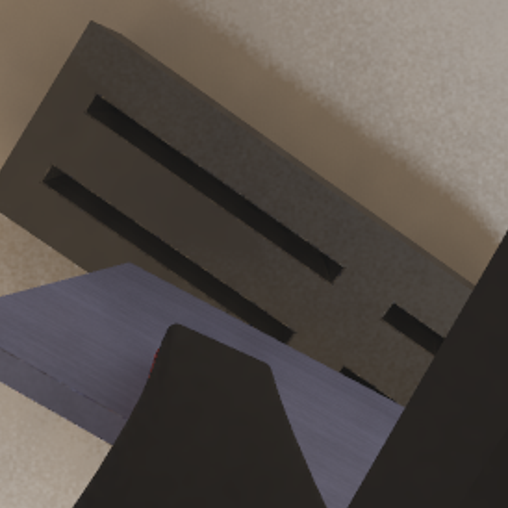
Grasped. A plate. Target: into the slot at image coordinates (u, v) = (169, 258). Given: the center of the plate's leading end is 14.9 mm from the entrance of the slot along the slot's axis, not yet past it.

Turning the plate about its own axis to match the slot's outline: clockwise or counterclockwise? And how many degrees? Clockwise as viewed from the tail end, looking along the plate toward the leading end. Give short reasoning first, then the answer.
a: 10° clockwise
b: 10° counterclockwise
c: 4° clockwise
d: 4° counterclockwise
Across its leading end, its midline runs from (126, 270) to (401, 416)
Matched to the slot, that would run from (138, 249) to (387, 437)
So it's rolled about 10° counterclockwise
So: a
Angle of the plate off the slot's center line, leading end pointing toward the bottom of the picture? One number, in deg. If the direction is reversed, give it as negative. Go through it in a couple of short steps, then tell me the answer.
Leading end at (260, 341)
10 mm back along its center line: (251, 350)
If it were straight, that would be at (259, 355)
The difference has a component of 4.6 px toward the top of the picture
At about 4.64 px/mm, that's 4.6 / 4.64 = 1.0 mm
Its tail end leans asin(1.0 / 10) = 6° that way, so its leading end points toward the bottom of the picture
So: 6
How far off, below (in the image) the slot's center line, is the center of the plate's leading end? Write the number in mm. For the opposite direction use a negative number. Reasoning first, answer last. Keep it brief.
Leading end at (260, 341), slot at (169, 258)
Gap along the axis ≈ 14.9 mm
Pushed straight in, it lands at (261, 323)
Its miss has a component of 63.7 px toward the bottom of the picture
Scale that way ≈ 4.15 px/mm
Offset = 63.7 / 4.15 = 15.3 mm
So: 15.3
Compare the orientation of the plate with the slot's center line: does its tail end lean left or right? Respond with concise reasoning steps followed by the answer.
Leading end at (260, 341)
10 mm back along its center line: (251, 350)
If it were straight, that would be at (259, 355)
The difference has a component of 7.7 px left
At about 4.86 px/mm, that's 7.7 / 4.86 = 1.6 mm
Its tail end leans asin(1.6 / 10) = 9° that way, so its leading end points right
So: Left
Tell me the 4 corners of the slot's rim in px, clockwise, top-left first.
(52, 165), (294, 332), (283, 347), (41, 181)
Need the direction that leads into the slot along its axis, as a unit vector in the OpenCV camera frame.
[0.08, -0.24, 0.97]
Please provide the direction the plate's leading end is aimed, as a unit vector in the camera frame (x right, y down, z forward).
[0.23, -0.14, 0.96]
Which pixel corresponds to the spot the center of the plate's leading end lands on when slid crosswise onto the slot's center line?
(160, 270)
